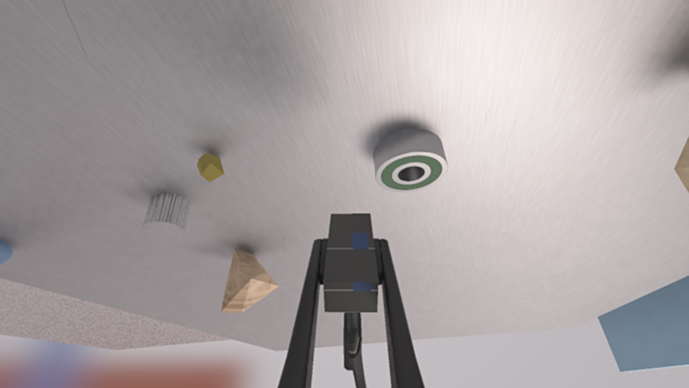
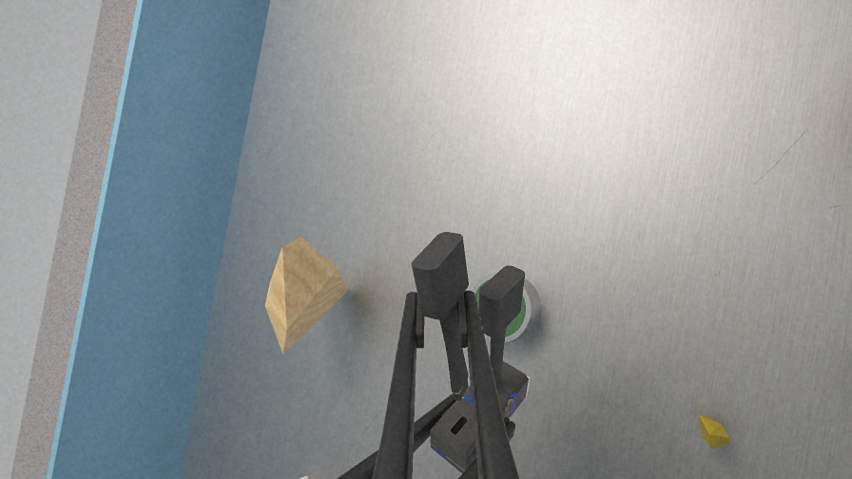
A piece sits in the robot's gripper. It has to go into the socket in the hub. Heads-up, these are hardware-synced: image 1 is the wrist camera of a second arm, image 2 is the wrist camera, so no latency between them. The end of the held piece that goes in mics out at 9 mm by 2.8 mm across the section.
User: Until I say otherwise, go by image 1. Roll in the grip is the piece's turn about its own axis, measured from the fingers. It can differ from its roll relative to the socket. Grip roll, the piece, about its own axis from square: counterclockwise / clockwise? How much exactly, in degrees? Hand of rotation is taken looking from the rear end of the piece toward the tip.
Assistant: Clockwise, 29.3°
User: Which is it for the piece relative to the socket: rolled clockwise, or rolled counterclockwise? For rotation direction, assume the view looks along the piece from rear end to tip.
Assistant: Counterclockwise
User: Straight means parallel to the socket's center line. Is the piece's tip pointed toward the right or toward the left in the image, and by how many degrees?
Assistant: Toward the left, 7.2°
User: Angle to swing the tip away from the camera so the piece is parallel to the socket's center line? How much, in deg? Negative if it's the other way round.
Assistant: -1.7
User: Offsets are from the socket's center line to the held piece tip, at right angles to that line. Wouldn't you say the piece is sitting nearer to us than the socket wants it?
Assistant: No
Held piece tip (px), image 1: [352, 335]
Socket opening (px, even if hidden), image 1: [352, 298]
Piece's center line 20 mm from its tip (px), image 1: [358, 368]
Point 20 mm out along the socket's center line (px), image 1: [352, 334]
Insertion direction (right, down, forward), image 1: [-0.01, -0.91, -0.42]
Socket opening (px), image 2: [459, 425]
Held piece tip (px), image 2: [461, 392]
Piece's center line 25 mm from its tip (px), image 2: [454, 349]
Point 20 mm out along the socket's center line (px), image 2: [459, 397]
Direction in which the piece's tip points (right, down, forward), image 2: [0.15, 0.85, 0.51]
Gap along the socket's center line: 22 mm
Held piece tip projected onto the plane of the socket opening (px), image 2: [461, 423]
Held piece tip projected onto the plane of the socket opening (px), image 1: [352, 296]
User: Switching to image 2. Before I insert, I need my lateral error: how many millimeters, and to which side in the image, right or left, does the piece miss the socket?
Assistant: 1 mm, right
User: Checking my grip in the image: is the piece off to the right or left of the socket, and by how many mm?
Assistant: Right, 1 mm
